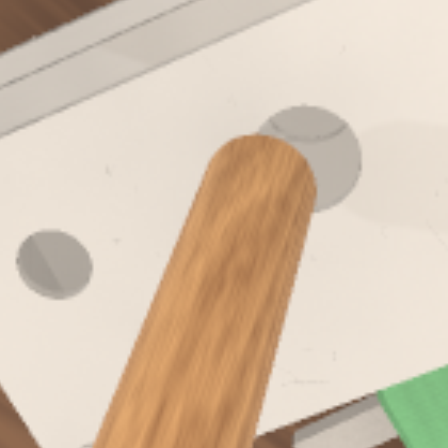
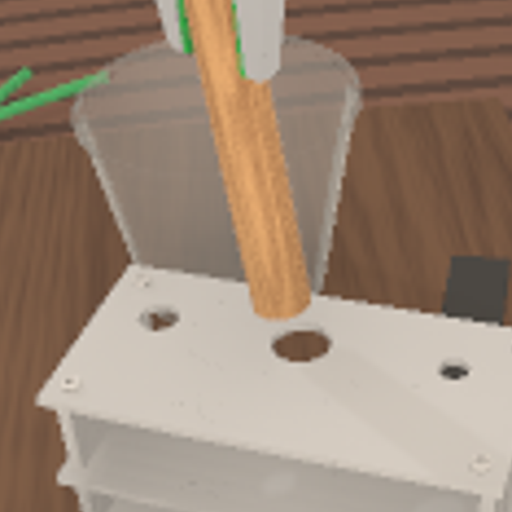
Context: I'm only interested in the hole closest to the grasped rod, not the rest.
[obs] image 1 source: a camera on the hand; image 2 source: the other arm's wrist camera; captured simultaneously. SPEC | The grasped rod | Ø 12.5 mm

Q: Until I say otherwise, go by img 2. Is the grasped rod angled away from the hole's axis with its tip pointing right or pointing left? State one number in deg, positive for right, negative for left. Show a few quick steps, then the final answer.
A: Tip at (282, 302)
50 mm back along its center line: (237, 90)
If it were straight, that would be at (265, 91)
The difference has a component of 28.3 px left
At about 5.27 px/mm, that's 28.3 / 5.27 = 5.4 mm
Its tail end leans asin(5.4 / 50) = 6° that way, so its tip points right
=> 6

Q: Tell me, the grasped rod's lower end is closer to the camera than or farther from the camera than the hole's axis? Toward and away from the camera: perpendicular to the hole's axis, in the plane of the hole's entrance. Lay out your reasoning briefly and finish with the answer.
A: Img 2: tip at (282, 302), hole at (301, 342)
Img 1: tip at (260, 188), hole at (305, 160)
Let g be the gap along the axis, d the offset away from img 2's camera, and s the offset to the right in img 2
s ≈ -3.4 mm
In img 2 it looks 8.7 mm out along the axis: 0.77 g + 0.64 d = 8.7
In img 1 it looks 3.3 mm out along the axis: 0.36 g - 0.61 d - 0.71 s = 3.3
Solving: g = 8.4 mm, d = 3.5 mm
=> farther

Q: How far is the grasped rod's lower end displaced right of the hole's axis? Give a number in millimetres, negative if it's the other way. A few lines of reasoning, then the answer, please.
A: Tip at (282, 302), hole at (301, 342)
Gap along the axis ≈ 8.3 mm
Pushed straight in, it lands at (285, 333)
Its miss has a component of 15.8 px left
Scale that way ≈ 4.69 px/mm
Offset = 15.8 / 4.69 = 3.4 mm
=> -3.4

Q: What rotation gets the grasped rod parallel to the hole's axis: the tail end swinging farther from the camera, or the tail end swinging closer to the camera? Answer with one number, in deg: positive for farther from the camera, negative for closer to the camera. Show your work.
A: Tip at (282, 302)
50 mm back along its center line: (237, 90)
If it were straight, that would be at (265, 91)
The difference has a component of 4.6 px farther from the camera
At about 2.56 px/mm, that's 4.6 / 2.56 = 1.8 mm
Its tail end leans asin(1.8 / 50) = 2° that way, so its tip points closer to the camera
=> -2
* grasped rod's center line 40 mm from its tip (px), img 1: (195, 383)
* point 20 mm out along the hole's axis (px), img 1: (302, 232)
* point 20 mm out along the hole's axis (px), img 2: (295, 265)
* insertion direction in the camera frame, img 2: [0.00, 0.77, 0.63]
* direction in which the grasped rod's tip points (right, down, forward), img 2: [0.11, 0.78, 0.61]
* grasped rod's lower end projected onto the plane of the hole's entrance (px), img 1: (263, 160)

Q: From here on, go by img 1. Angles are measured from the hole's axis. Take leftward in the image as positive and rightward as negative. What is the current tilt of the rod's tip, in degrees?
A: -5°

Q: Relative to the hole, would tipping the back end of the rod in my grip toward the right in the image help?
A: Yes
